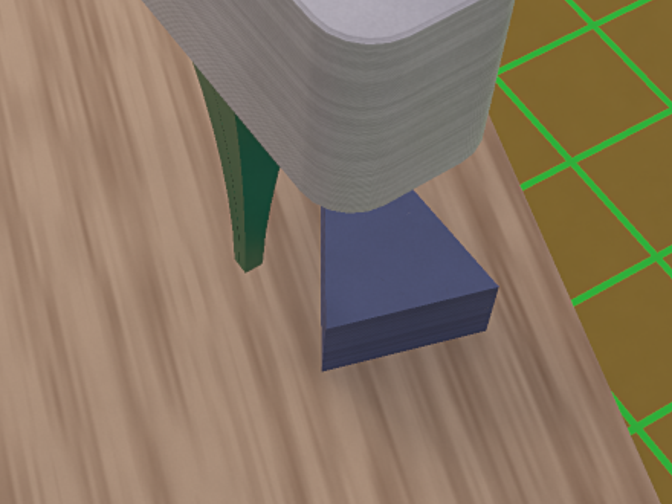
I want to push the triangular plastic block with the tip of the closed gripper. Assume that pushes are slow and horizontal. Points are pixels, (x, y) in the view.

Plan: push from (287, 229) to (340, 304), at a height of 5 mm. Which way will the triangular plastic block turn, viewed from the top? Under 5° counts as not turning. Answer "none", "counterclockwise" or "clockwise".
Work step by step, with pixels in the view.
In the view, it goes mostly down.
The center of mass is at (378, 253). Projected to the push's height, it's at (375, 267).
The push's line passes left of the center of mass.
Pushing down, left of the center of mass, turns it counterclockwise.
Answer: counterclockwise
